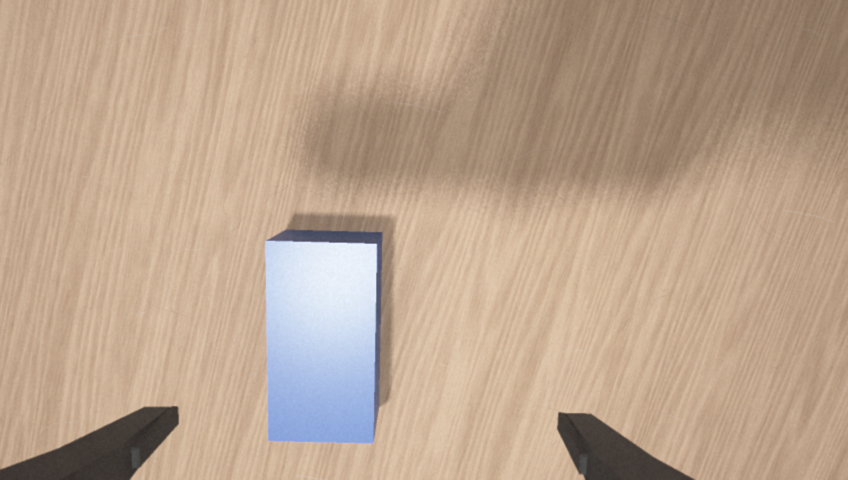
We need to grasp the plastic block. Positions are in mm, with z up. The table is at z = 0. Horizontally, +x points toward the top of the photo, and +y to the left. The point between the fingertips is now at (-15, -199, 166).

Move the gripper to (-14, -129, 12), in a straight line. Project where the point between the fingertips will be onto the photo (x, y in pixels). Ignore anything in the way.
(253, 267)

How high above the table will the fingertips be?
12 mm

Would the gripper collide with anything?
Yes

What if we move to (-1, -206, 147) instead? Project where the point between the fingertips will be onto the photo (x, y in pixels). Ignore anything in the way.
(407, 328)

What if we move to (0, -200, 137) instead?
(383, 311)

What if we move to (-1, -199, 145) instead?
(375, 323)
